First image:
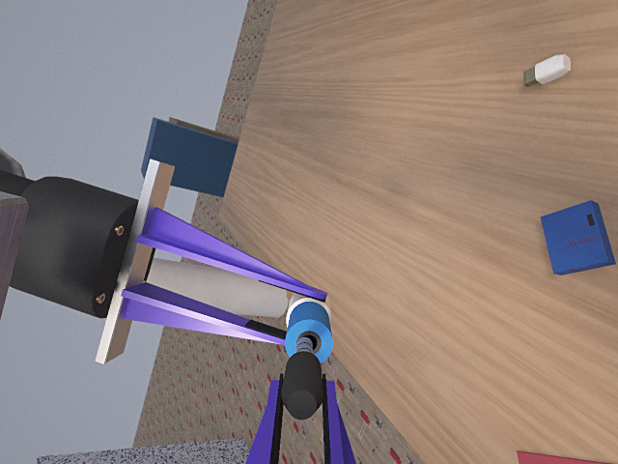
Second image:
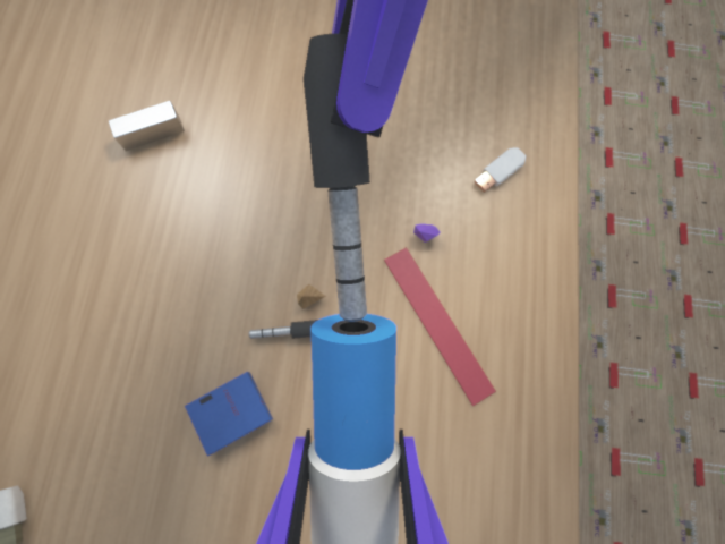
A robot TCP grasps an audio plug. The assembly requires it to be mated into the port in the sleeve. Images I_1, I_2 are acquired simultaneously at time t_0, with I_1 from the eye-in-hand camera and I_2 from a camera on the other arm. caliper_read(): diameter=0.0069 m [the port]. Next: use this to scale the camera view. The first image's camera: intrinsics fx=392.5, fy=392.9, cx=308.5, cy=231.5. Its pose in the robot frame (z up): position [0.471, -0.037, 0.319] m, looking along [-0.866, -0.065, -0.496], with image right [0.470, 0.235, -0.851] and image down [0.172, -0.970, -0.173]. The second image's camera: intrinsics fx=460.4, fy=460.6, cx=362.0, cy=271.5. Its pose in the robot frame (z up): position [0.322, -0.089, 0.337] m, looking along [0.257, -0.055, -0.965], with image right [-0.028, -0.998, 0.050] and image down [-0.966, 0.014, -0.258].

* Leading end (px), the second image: [353, 318]
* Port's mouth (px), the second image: [353, 327]
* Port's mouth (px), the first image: [309, 343]

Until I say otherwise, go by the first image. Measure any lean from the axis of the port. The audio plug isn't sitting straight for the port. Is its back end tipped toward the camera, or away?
Toward

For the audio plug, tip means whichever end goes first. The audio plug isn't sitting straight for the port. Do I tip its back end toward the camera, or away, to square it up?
Away
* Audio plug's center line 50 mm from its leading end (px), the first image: [302, 392]
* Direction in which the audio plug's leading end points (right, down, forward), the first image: [0.00, 0.01, 1.00]
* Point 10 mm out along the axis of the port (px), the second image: [353, 285]
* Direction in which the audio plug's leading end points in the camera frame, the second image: [0.08, 0.96, 0.27]
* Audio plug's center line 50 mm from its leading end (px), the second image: [333, 82]
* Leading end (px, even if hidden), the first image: [304, 344]
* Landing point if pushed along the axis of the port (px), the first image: [304, 341]
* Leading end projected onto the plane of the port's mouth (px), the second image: [353, 329]

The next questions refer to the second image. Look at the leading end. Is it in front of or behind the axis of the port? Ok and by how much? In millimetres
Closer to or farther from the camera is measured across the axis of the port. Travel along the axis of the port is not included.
In front, 2 mm

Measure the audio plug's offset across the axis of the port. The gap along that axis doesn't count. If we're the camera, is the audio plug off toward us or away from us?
toward us

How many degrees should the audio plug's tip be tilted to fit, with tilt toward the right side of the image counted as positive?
-4°
